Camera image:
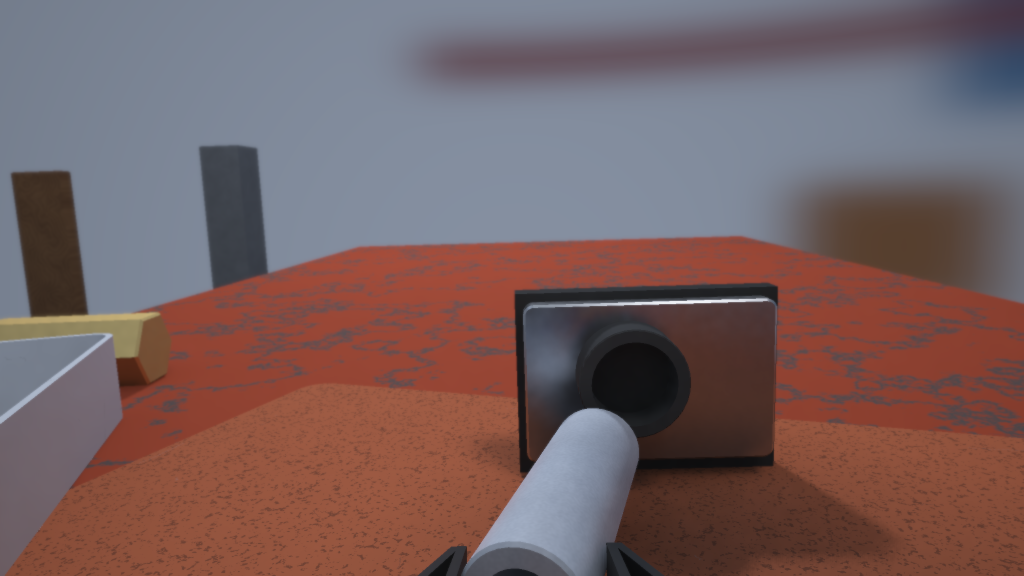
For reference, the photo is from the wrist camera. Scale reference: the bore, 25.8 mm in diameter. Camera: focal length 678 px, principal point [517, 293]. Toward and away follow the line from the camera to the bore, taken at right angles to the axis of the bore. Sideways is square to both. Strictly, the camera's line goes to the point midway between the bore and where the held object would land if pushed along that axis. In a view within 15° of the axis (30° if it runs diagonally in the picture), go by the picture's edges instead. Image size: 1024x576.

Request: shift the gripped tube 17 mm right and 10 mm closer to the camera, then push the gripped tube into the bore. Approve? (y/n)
No. Swing the gripped tube's tail end 14° right and 6° farther from the camera, pivoting on its tip. Then make that move, and push it straight in.
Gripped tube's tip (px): [596, 449]
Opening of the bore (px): [635, 384]
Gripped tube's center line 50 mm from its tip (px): [557, 531]
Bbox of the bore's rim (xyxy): [592, 342, 678, 426]
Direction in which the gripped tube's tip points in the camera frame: [0.28, -0.14, 0.95]
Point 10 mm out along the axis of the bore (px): [640, 394]
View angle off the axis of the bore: 19°
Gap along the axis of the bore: 10 mm
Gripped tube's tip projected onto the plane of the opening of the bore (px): [593, 437]
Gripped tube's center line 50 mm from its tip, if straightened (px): [620, 537]
